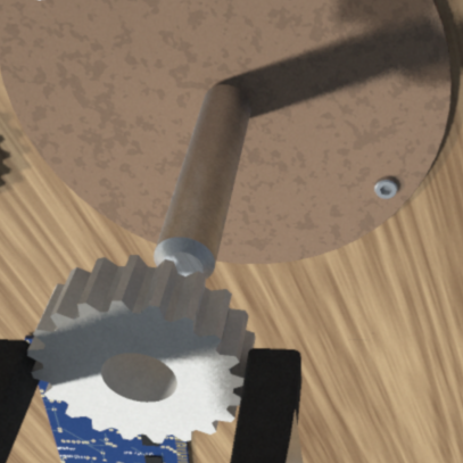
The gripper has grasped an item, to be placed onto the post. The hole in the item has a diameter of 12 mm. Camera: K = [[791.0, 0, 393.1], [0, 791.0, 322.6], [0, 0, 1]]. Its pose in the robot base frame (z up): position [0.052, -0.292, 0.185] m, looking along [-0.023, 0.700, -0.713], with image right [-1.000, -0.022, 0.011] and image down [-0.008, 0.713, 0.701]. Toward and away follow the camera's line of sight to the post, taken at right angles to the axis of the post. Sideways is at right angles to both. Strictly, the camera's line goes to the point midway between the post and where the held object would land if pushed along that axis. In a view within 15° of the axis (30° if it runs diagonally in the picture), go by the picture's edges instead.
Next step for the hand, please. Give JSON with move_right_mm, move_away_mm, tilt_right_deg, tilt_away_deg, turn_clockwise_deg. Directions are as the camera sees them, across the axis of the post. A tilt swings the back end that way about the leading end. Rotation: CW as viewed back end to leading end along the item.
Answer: {"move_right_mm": 1.7, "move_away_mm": 3.7, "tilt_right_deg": 1, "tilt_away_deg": -1, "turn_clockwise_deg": 0}

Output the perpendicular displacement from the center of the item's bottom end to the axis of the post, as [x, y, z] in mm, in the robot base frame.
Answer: [-0.3, 4.1, 0.0]

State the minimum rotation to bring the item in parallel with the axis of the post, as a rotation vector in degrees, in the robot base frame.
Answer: [0, -1, 0]

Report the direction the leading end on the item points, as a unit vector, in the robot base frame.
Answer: [-0.02, -0.01, -1.00]
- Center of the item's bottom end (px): (154, 332)
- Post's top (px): (182, 267)
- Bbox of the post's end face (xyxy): [162, 251, 203, 282]
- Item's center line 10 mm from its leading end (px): (140, 376)
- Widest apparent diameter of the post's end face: 42 px
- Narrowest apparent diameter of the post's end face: 29 px
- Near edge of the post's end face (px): (187, 253)
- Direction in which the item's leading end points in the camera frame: [0.01, -0.70, 0.71]
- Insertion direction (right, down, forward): [-0.01, -0.70, 0.71]
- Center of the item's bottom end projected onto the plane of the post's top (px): (177, 251)
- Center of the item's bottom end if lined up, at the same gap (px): (160, 349)
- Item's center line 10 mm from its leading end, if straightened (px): (141, 376)
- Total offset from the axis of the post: 4 mm
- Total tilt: 1.3 degrees
